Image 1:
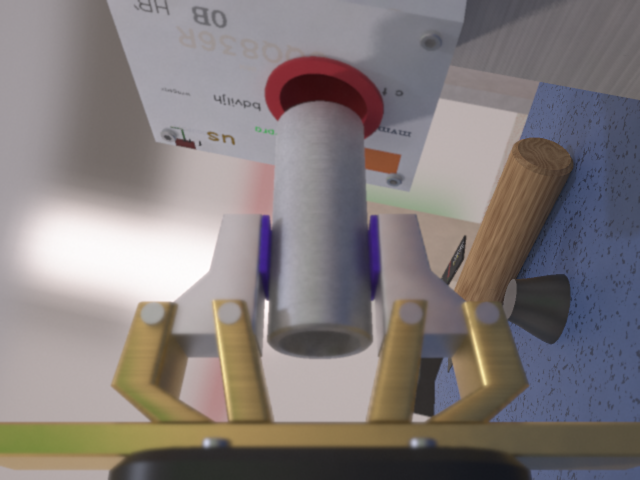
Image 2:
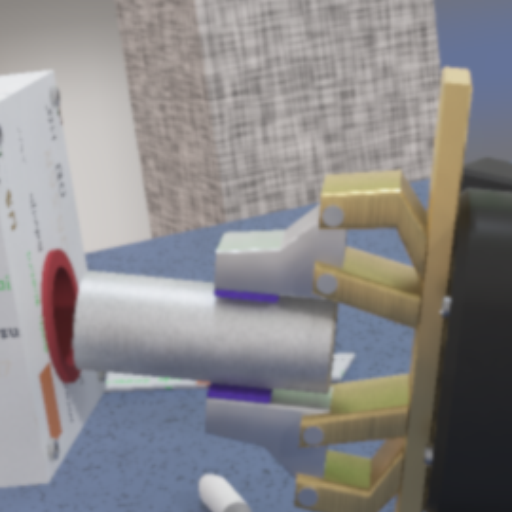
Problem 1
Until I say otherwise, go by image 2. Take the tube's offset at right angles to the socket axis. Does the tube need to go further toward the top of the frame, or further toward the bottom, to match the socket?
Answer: Further toward the top
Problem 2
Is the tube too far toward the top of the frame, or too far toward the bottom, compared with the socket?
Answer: Too far toward the bottom
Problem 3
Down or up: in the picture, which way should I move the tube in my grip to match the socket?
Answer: up
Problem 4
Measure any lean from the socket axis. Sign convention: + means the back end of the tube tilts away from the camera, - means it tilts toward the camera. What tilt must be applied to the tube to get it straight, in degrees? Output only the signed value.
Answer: -3.7
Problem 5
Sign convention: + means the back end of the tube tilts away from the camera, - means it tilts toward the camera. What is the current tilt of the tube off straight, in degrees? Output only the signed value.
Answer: +3.7
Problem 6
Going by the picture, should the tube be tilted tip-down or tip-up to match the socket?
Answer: tip-down
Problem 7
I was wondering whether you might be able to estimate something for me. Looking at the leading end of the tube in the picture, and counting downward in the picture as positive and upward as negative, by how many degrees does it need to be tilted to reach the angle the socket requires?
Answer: +11.5°
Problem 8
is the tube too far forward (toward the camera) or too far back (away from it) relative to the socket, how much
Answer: too far forward, 4 mm
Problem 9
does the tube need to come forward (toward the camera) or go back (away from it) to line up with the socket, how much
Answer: back, 4 mm
